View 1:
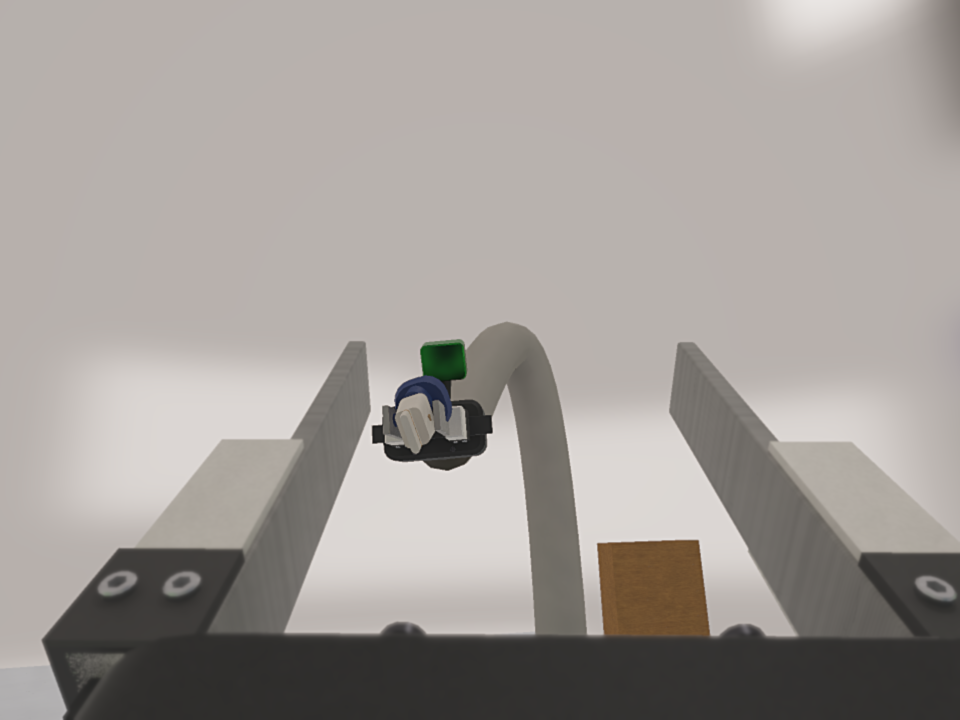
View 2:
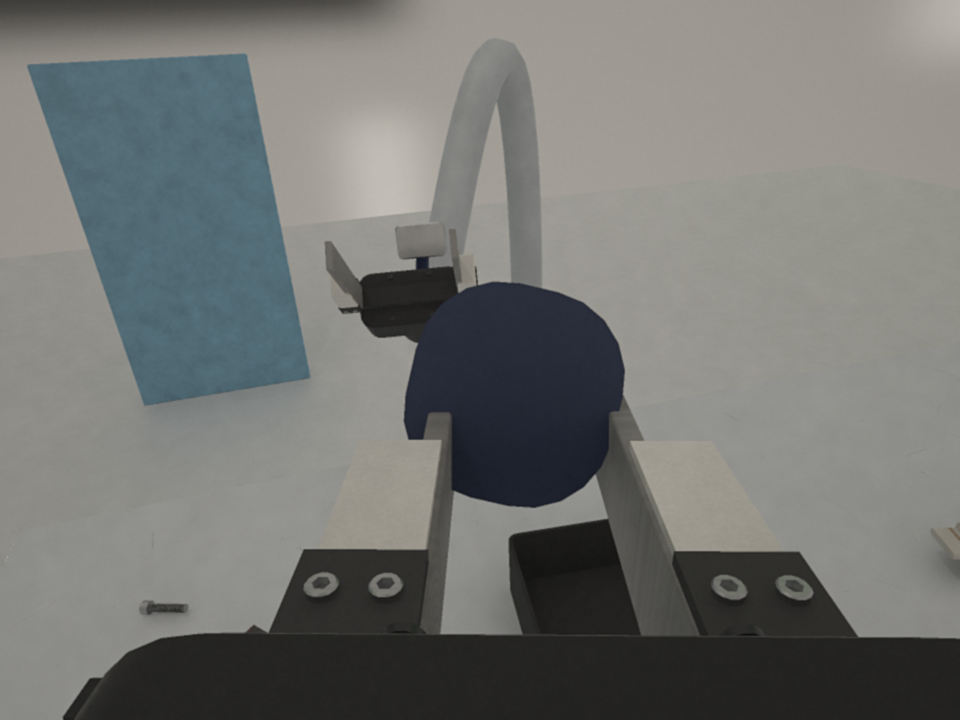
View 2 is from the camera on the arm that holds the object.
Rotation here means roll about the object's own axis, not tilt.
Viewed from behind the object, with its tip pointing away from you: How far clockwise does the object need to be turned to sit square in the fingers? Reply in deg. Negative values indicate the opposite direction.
-13

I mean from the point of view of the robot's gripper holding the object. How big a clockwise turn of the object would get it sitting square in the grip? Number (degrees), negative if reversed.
-13

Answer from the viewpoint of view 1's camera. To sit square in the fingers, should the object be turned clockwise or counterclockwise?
clockwise

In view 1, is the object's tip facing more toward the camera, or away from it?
toward

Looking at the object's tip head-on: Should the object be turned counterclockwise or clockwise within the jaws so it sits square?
clockwise
